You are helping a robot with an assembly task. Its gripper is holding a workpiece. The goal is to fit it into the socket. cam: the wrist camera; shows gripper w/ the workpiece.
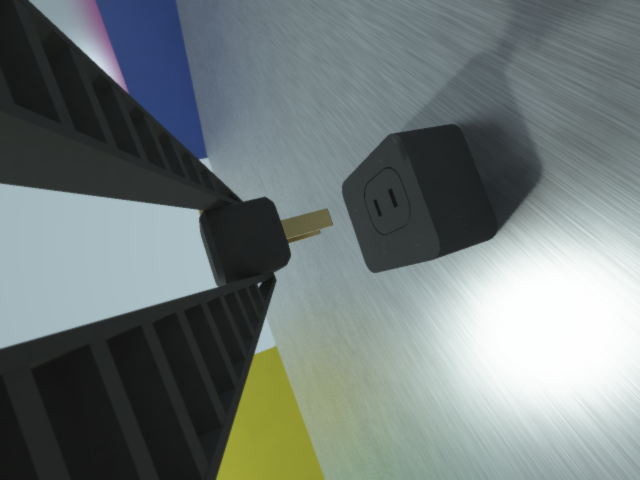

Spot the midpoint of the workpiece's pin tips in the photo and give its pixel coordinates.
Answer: [323, 221]

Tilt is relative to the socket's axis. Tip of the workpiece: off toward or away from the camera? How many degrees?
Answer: Away, 3°

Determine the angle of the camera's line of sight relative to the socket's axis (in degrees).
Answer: 57

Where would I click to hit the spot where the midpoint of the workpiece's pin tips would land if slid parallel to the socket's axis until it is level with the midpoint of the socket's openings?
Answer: [390, 204]

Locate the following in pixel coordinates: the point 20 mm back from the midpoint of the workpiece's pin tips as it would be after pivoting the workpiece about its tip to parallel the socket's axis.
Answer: [271, 235]

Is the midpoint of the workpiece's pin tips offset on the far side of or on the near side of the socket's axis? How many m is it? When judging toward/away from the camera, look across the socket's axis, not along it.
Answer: 0.0033 m to the near side

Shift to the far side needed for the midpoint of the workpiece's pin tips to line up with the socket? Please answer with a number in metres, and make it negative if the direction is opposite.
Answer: 0.0033

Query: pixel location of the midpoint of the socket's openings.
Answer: [384, 203]

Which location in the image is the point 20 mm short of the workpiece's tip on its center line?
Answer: [272, 236]
